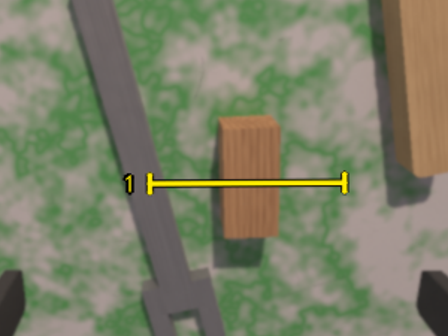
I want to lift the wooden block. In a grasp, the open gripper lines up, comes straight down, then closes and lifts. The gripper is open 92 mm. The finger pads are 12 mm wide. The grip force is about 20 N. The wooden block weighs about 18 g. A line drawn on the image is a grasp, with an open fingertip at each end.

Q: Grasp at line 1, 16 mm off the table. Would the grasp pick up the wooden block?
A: Yes.
